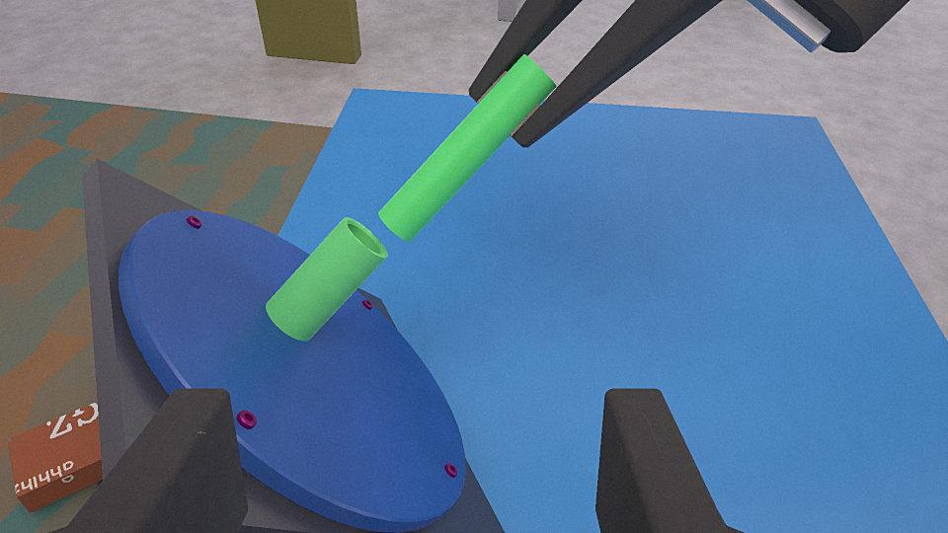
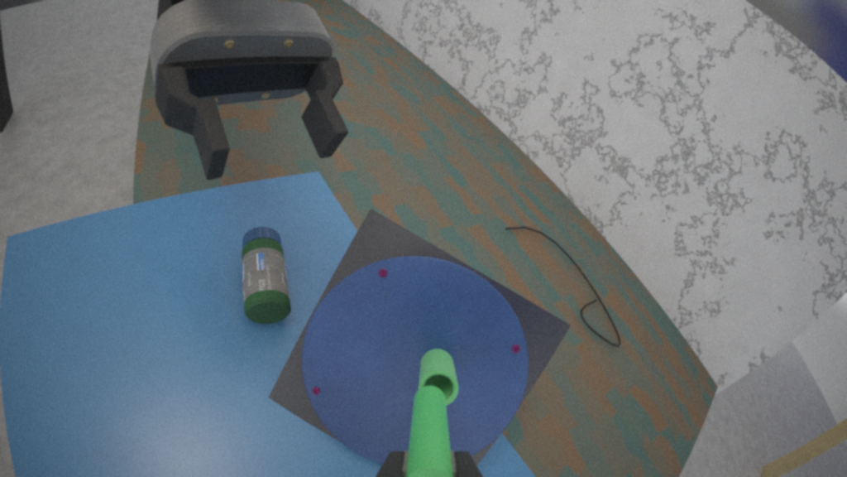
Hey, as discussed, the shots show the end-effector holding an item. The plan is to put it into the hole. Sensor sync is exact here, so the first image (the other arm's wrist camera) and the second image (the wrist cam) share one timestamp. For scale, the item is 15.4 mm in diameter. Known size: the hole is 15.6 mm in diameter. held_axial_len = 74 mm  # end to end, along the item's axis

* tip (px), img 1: [394, 226]
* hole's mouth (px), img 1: [365, 237]
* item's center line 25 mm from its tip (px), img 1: [442, 176]
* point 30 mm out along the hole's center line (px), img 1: [421, 176]
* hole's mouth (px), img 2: [438, 389]
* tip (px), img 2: [429, 399]
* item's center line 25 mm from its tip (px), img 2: [429, 421]
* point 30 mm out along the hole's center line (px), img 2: [439, 413]
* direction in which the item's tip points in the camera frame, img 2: [0.02, 0.02, 1.00]
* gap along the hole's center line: 10 mm
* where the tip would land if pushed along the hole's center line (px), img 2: [429, 392]
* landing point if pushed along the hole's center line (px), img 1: [376, 246]
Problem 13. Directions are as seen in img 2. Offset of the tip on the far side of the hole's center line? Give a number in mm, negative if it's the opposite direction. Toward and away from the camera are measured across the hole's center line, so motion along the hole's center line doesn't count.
2
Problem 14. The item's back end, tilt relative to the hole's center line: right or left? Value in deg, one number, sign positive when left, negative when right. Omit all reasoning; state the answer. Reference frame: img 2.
0.0
